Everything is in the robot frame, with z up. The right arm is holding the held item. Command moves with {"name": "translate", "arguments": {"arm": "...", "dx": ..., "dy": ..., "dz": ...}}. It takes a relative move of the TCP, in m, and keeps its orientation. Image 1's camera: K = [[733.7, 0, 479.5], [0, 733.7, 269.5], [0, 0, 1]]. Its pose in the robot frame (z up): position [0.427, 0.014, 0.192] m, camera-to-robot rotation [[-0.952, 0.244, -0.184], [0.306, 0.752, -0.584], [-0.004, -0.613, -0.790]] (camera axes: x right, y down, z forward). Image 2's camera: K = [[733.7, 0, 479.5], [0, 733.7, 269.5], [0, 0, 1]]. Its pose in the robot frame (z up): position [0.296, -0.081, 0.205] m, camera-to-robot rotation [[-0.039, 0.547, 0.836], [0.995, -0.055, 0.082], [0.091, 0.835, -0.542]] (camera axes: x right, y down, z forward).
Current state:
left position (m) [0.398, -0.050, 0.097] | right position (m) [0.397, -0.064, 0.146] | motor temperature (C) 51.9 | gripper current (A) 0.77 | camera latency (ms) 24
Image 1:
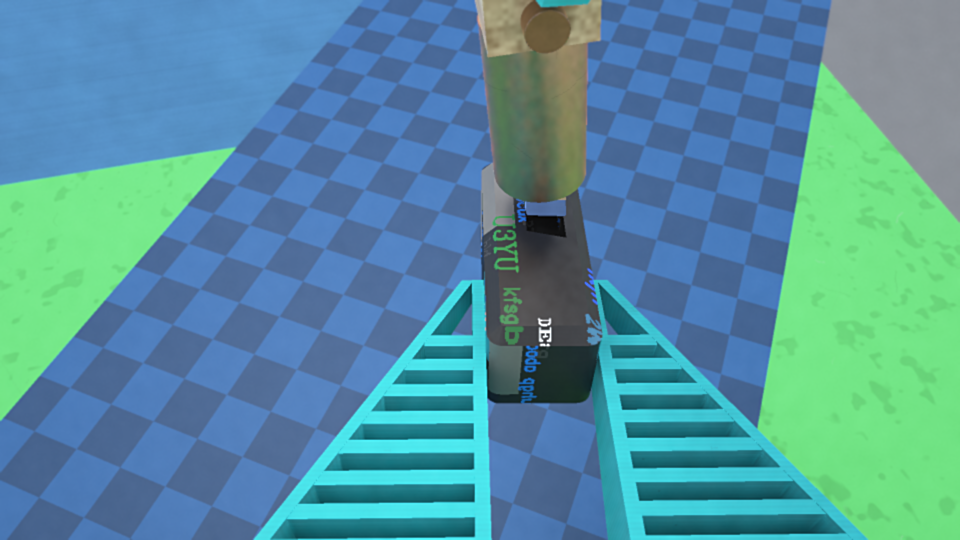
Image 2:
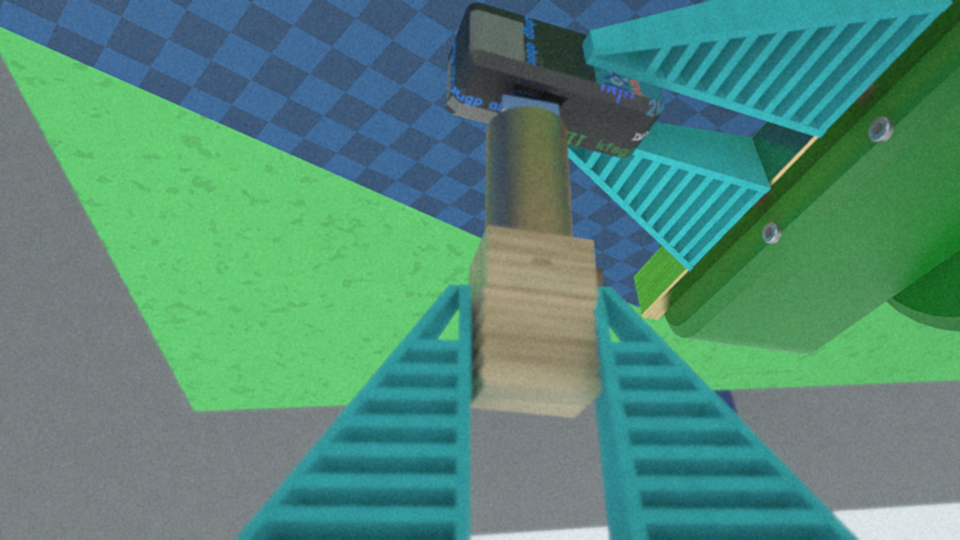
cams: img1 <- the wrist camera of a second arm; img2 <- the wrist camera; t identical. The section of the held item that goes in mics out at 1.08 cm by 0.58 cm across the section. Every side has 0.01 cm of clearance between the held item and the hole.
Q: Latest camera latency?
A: 24 ms
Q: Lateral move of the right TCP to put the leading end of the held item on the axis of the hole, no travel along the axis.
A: {"name": "translate", "arguments": {"arm": "right", "dx": 0.000, "dy": 0.002, "dz": 0.000}}
